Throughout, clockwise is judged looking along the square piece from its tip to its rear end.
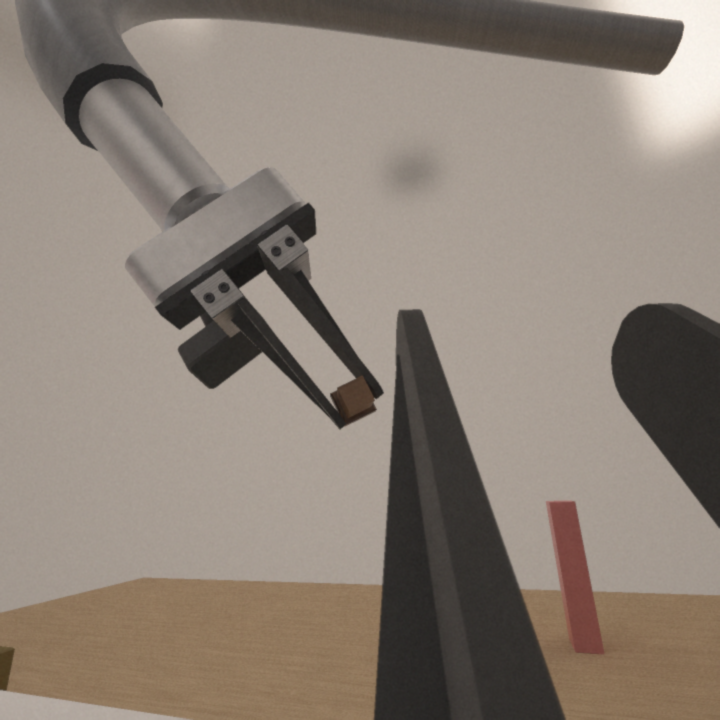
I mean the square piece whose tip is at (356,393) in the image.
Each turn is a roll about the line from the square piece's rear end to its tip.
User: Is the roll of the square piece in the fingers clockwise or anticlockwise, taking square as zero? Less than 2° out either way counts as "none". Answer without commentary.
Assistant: Clockwise
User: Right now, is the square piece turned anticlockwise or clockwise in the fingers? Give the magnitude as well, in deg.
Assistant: 13° clockwise
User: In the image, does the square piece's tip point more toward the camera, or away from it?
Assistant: Toward
